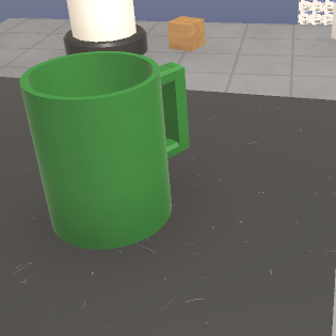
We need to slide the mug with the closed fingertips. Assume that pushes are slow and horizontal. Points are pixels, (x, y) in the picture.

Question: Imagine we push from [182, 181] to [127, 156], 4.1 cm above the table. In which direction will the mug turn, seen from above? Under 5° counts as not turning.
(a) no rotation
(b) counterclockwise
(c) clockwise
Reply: a
